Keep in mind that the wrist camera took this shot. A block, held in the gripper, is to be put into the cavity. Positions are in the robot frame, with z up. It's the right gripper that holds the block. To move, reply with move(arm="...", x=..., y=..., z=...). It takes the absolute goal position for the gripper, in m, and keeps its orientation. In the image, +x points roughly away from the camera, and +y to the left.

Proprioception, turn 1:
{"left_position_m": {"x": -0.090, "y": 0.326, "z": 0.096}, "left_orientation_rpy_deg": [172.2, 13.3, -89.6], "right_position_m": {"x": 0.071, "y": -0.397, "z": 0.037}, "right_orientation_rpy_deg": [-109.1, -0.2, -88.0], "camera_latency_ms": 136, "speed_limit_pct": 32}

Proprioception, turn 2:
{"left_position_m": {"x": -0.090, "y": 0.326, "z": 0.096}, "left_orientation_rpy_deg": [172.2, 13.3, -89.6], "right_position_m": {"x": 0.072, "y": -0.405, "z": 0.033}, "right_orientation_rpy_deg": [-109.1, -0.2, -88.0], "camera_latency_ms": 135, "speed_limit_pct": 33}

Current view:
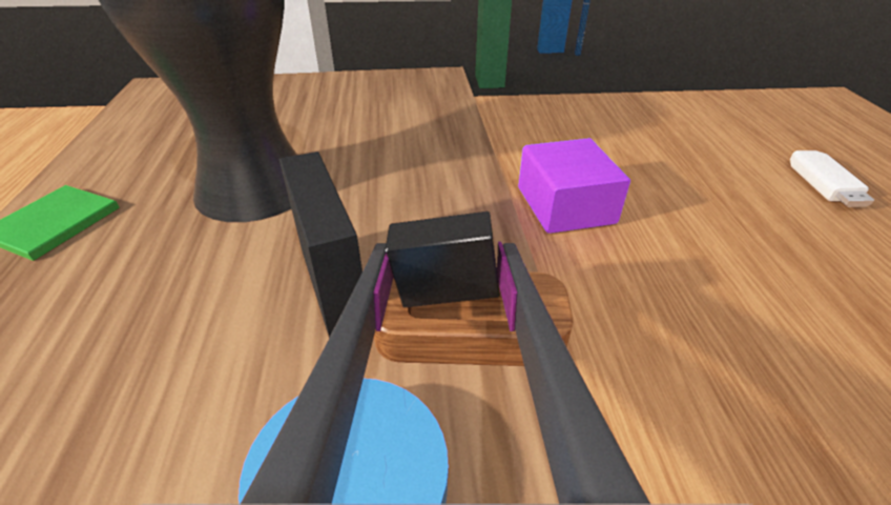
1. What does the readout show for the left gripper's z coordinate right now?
0.096

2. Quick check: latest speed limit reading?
33%

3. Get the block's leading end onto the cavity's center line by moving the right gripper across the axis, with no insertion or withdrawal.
move(arm="right", x=0.073, y=-0.411, z=0.033)
